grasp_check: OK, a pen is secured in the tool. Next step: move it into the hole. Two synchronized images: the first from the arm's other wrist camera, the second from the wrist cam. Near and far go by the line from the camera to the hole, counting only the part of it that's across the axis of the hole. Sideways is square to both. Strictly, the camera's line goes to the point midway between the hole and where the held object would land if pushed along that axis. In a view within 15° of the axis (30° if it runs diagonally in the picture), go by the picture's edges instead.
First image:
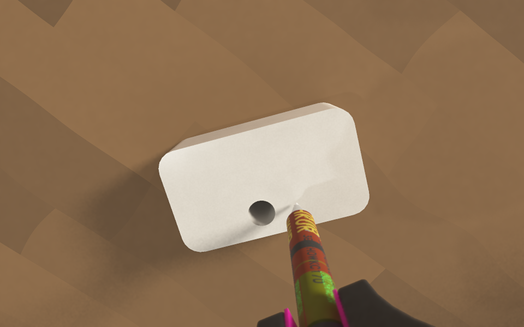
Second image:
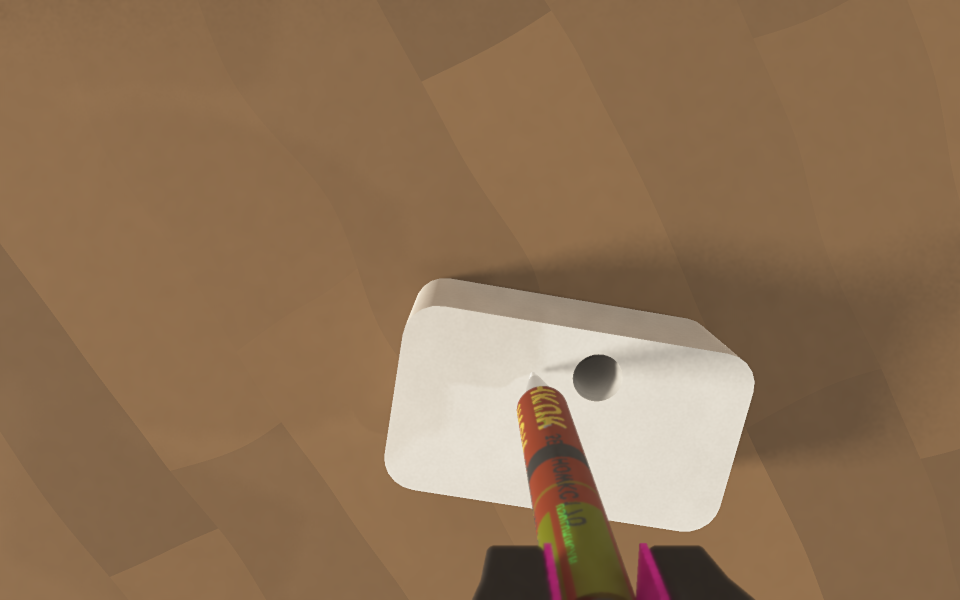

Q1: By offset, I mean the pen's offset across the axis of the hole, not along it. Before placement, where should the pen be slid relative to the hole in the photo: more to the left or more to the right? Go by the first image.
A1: It should be slid more to the left.
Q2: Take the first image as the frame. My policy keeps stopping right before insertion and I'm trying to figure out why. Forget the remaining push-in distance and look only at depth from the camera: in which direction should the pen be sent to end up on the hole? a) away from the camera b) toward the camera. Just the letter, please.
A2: a
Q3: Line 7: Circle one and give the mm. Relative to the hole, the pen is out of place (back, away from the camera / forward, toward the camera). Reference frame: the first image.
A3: Forward, toward the camera, 3.1 mm
